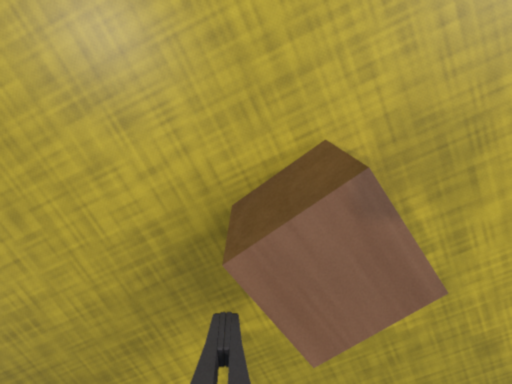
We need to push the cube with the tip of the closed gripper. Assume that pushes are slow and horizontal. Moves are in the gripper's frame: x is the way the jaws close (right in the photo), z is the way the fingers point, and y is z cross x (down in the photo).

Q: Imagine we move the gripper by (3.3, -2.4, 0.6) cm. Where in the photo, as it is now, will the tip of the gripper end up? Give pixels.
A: (310, 268)

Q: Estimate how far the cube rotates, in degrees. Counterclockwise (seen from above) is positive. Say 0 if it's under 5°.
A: 0

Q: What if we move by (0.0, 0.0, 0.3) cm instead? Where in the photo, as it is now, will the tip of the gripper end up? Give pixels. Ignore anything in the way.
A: (227, 315)

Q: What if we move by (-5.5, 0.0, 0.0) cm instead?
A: (92, 322)

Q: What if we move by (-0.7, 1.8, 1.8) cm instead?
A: (215, 309)

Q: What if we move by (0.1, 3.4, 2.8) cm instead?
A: (234, 311)

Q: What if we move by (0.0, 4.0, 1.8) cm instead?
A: (232, 335)
